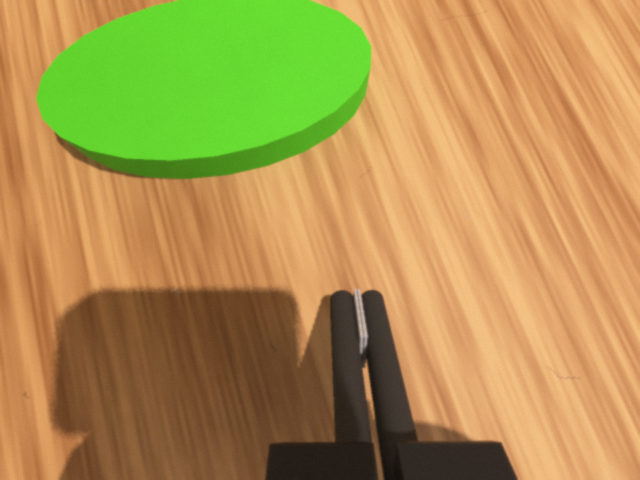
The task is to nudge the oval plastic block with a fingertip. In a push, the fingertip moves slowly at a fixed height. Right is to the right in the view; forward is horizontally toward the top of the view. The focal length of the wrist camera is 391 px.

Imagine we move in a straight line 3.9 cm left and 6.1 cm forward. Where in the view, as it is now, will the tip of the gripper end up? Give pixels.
(232, 114)

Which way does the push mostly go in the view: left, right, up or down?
up

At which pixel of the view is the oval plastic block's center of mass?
(212, 86)

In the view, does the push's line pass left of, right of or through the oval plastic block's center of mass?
Through it

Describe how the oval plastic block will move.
It slides along with almost no turn.
